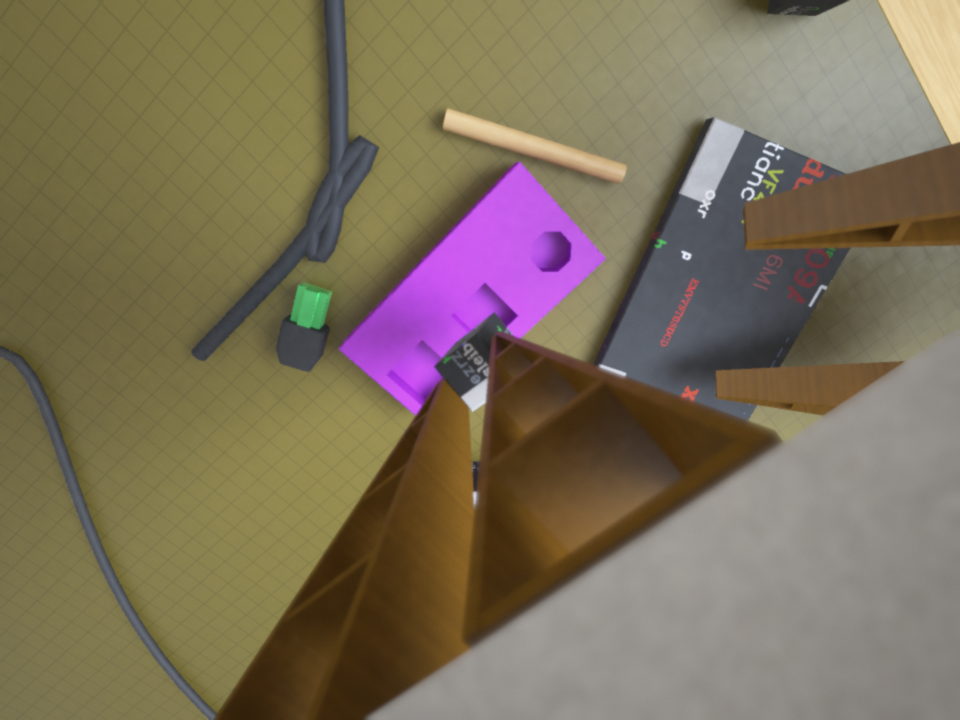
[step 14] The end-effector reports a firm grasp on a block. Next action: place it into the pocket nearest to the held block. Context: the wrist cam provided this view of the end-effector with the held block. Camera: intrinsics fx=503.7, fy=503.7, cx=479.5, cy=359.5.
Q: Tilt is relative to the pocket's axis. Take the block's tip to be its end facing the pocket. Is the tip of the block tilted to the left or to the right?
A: The tip is tilted to the right.

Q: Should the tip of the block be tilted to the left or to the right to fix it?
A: The tip should be tilted to the left.

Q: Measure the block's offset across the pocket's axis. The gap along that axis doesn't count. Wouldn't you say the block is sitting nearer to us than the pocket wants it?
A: No

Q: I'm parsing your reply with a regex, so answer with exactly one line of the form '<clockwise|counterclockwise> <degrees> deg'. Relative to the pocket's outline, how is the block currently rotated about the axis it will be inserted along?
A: clockwise 4 deg

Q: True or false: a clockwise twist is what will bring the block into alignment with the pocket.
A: False

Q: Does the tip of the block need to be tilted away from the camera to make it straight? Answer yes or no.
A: no

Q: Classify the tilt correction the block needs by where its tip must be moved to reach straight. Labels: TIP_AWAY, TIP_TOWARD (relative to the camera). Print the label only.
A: TIP_TOWARD

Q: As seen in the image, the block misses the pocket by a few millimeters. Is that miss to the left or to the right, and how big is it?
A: To the right, 0.8 mm
